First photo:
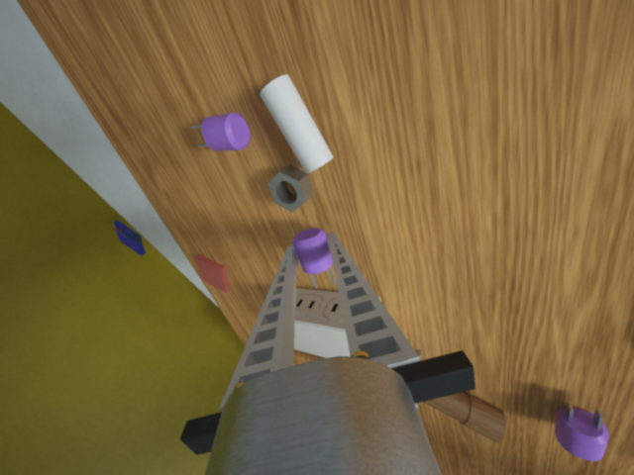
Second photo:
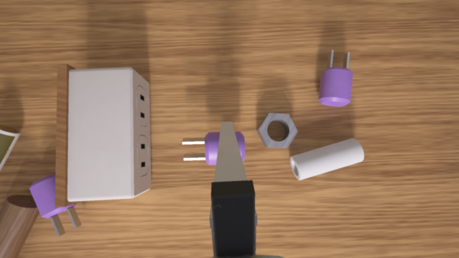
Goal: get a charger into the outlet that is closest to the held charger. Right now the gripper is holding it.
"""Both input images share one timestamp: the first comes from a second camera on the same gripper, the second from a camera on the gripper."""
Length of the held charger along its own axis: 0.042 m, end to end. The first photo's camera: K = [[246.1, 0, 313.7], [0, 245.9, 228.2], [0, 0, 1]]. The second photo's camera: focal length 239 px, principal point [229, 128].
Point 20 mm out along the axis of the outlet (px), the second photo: [171, 153]
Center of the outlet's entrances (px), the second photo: [143, 155]
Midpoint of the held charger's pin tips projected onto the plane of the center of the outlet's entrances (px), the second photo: [141, 151]
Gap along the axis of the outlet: 28.9 mm
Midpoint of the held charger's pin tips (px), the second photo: [183, 149]
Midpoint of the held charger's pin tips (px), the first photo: [325, 283]
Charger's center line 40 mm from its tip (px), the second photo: [240, 147]

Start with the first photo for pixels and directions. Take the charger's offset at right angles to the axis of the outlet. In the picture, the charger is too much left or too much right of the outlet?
Too much left
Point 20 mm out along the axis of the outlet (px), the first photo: [334, 289]

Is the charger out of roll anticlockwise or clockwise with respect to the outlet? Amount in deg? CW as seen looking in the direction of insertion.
Anticlockwise, 30°

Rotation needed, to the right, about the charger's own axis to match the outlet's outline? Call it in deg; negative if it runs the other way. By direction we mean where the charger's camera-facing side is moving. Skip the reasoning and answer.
-30
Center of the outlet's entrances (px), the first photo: [341, 308]
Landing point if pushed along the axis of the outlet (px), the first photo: [336, 312]
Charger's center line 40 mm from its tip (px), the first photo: [308, 236]
